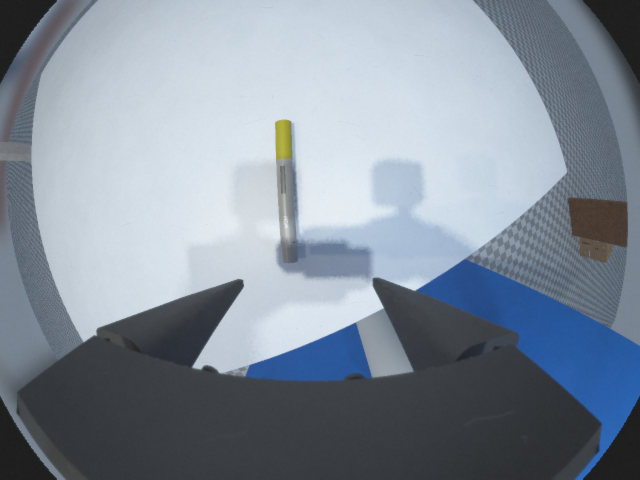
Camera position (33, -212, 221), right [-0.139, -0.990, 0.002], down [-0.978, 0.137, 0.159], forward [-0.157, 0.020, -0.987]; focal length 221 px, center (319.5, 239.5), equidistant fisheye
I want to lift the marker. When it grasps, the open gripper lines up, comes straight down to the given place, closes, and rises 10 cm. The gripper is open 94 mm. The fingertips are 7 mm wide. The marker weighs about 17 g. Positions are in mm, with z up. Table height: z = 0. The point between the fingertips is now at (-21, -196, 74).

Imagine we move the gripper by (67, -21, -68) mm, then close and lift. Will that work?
Yes.

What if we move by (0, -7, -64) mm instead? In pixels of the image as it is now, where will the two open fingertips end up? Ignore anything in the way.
(270, 260) and (364, 258)

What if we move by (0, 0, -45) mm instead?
(259, 266) and (361, 265)

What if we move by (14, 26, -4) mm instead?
(212, 266) and (334, 266)

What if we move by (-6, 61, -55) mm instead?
(209, 275) and (297, 276)

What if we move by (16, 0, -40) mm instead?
(254, 250) and (360, 248)

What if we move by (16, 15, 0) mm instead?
(220, 264) and (349, 263)

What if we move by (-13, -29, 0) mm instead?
(284, 296) and (409, 291)

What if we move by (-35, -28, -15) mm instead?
(291, 312) and (402, 307)
